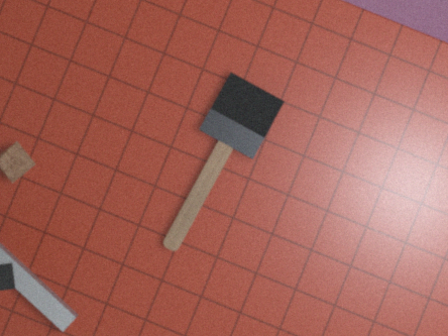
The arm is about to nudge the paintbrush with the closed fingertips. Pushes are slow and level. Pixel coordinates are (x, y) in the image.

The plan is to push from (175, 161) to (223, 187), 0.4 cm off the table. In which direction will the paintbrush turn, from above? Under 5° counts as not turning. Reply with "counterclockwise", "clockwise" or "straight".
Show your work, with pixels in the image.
In the image, it goes mostly right.
The center of mass is at (226, 144).
The push's line passes below the center of mass.
Pushing right, below the center of mass, turns it counterclockwise.
Answer: counterclockwise
